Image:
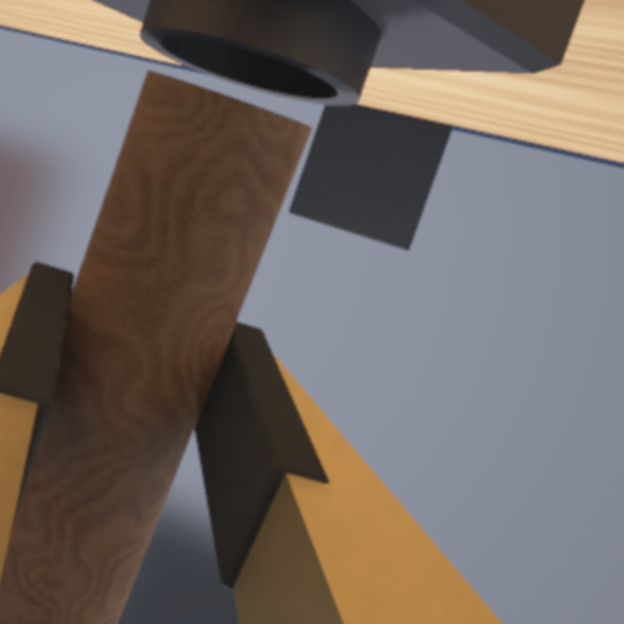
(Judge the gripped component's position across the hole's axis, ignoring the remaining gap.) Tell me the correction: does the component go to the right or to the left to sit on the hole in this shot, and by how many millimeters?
To the right, 1.1 millimeters
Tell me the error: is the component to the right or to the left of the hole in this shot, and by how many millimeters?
To the left, 1.1 millimeters
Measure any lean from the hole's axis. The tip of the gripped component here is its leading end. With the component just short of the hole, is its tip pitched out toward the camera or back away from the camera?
Out toward the camera
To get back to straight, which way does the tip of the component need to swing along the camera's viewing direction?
Away from the camera
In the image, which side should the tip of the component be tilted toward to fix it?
Left
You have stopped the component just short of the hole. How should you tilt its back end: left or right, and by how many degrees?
Right, 2°
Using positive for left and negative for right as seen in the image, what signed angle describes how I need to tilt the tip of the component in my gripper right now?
2°
